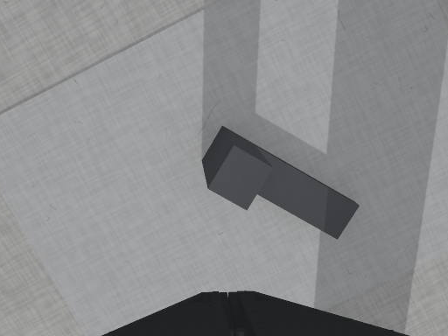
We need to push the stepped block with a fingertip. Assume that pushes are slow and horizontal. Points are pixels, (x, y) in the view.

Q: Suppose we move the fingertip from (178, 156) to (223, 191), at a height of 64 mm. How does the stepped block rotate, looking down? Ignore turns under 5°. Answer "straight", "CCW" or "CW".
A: CCW
